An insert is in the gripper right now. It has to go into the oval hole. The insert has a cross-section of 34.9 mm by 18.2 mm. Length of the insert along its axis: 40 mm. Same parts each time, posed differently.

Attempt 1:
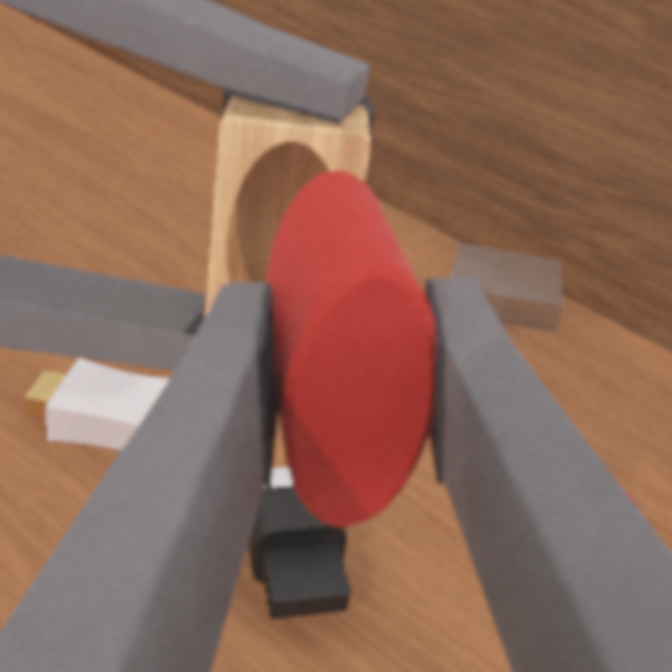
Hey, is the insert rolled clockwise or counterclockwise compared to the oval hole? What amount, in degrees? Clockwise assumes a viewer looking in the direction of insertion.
0°
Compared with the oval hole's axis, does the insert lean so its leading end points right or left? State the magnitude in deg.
Left, 6°
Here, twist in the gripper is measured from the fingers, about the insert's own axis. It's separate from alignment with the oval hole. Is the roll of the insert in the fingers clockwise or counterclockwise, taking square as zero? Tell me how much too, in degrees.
Clockwise, 9°
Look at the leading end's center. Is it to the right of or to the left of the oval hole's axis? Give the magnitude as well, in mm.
Right, 7.0 mm
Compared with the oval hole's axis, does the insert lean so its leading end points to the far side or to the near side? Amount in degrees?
Far side, 1°
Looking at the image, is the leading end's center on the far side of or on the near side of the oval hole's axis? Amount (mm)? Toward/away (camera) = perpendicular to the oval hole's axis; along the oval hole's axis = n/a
Far side, 0.1 mm
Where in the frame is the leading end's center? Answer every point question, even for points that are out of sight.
(326, 278)

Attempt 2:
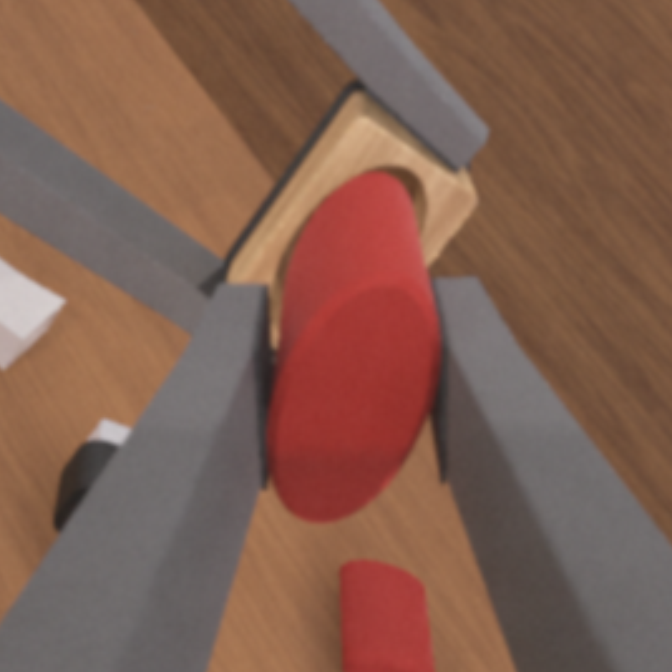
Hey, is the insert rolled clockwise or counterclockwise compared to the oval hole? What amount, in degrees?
Counterclockwise, 17°
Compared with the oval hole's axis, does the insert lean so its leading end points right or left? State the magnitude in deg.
0°
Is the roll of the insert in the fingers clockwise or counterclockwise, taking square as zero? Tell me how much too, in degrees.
Clockwise, 19°
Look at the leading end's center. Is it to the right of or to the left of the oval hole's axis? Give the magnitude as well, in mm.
0.0 mm
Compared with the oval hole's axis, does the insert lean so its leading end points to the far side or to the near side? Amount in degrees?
0°
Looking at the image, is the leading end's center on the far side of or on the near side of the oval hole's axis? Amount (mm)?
0.0 mm
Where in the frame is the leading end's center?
(348, 276)

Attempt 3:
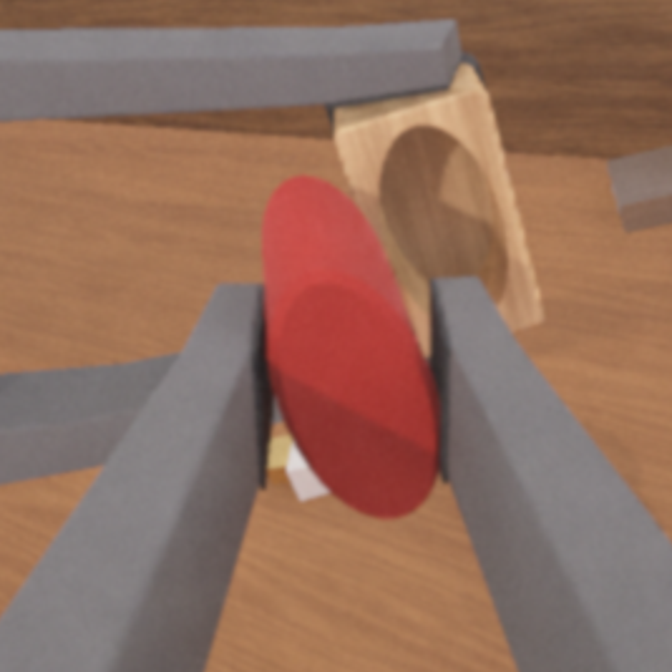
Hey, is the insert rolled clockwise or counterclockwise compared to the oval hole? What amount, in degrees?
Counterclockwise, 2°
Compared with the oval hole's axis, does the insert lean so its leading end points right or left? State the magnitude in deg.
Left, 5°
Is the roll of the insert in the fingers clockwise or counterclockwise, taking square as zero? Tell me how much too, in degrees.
Counterclockwise, 18°
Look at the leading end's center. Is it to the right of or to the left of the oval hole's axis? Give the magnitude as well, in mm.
Left, 18.2 mm
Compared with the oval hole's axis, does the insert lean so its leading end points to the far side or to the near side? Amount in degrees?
0°
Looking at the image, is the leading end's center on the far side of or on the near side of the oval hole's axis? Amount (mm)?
Far side, 3.7 mm
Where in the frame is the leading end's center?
(331, 278)

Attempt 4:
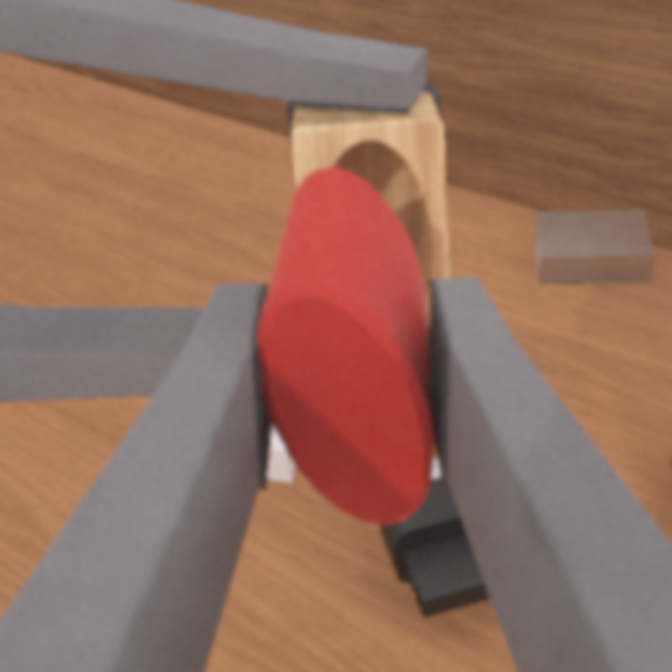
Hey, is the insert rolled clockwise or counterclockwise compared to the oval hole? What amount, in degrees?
Counterclockwise, 15°
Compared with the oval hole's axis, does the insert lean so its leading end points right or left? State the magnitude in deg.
Right, 3°
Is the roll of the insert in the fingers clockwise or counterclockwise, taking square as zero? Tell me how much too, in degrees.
Counterclockwise, 19°
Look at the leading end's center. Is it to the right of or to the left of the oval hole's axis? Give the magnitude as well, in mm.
Left, 2.8 mm
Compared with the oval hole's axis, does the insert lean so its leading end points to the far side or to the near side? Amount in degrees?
Near side, 3°
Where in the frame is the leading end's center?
(359, 269)

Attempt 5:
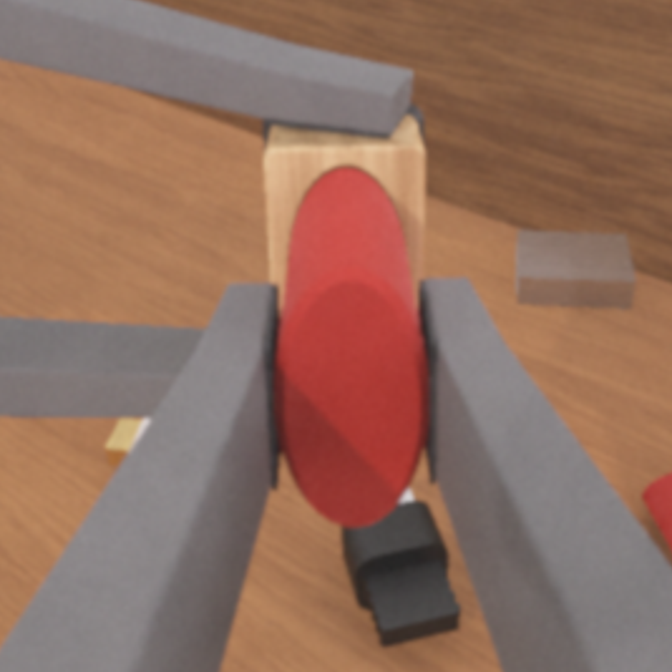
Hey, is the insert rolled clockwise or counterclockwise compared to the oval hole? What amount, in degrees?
0°
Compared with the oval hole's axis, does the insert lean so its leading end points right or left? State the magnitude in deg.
0°
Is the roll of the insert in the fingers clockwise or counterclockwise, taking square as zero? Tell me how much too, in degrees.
0°
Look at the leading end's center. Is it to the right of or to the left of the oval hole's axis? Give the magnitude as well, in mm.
0.0 mm
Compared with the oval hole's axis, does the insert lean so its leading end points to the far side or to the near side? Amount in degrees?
0°
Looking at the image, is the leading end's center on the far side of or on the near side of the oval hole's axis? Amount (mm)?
0.0 mm
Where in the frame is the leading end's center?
(348, 276)

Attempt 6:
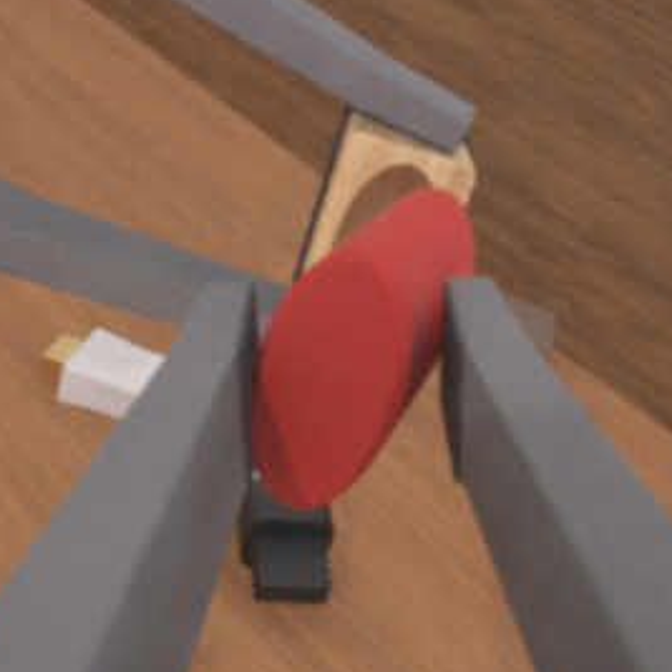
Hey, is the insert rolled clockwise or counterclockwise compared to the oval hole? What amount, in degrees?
0°
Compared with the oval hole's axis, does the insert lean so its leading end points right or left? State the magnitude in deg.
Right, 16°
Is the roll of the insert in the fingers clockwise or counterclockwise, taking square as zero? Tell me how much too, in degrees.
Clockwise, 20°
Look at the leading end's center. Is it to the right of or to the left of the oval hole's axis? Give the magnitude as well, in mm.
Right, 3.9 mm
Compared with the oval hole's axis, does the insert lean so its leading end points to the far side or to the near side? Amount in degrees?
Far side, 7°
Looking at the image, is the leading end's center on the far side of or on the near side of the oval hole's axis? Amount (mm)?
Near side, 4.7 mm
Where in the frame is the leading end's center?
(408, 292)
